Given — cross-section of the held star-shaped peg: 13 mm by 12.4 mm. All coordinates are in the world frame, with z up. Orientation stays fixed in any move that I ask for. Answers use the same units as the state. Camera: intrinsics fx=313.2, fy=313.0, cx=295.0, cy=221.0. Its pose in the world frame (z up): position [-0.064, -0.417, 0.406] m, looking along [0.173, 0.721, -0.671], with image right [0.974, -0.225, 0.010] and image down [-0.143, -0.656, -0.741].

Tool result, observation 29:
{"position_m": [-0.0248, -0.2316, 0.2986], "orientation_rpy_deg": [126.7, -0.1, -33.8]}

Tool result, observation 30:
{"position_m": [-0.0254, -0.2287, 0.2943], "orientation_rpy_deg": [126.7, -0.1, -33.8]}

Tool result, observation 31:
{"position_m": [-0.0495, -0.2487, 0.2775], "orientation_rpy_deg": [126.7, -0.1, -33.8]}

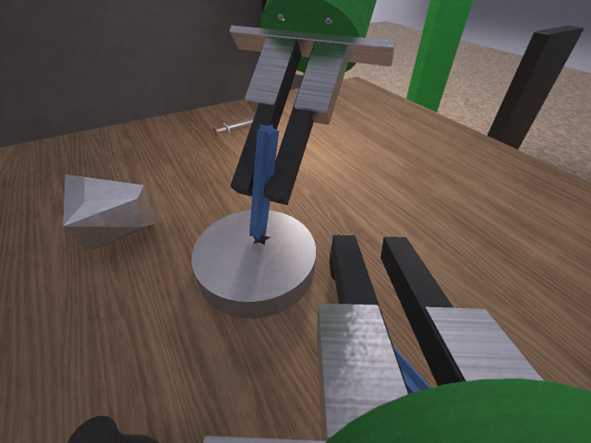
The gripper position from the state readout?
[-0.0495, -0.2487, 0.2775]
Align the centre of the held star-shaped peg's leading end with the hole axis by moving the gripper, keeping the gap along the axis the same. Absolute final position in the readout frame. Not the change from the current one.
[-0.0473, -0.2495, 0.2775]
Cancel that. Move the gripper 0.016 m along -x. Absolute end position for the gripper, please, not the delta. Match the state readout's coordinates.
[-0.0655, -0.2487, 0.2775]
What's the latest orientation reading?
[126.7, -0.1, -33.8]
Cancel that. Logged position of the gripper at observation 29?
[-0.0248, -0.2316, 0.2986]
